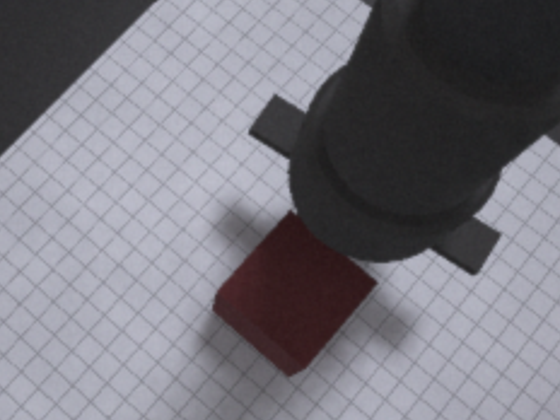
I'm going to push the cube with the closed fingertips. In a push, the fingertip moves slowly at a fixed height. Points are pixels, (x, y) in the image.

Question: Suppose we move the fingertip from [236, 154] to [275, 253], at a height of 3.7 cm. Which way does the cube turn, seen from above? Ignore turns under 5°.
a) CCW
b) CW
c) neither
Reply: c
